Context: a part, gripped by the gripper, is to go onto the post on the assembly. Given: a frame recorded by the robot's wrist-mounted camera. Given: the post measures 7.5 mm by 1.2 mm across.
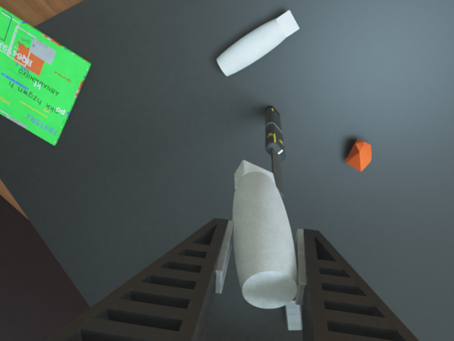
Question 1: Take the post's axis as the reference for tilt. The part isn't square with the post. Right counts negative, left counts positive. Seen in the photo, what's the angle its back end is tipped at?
-5.6°
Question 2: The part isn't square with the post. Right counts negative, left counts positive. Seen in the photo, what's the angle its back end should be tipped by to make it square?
5.6°
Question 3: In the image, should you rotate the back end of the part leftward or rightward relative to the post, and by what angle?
Leftward, 5.6°
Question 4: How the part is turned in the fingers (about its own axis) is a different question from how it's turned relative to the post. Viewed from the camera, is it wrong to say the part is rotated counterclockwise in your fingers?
Yes
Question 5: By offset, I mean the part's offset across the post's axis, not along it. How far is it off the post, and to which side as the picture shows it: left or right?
11 mm to the left
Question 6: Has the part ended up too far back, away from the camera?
No
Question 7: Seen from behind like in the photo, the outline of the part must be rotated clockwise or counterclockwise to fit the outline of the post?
clockwise
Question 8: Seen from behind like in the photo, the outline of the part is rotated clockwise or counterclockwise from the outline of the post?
counterclockwise
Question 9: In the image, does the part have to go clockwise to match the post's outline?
Yes.
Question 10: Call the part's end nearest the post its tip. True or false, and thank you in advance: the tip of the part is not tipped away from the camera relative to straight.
True
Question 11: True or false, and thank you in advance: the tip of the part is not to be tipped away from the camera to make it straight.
False
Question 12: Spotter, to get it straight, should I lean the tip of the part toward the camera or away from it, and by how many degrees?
Away from the camera, 7.4°
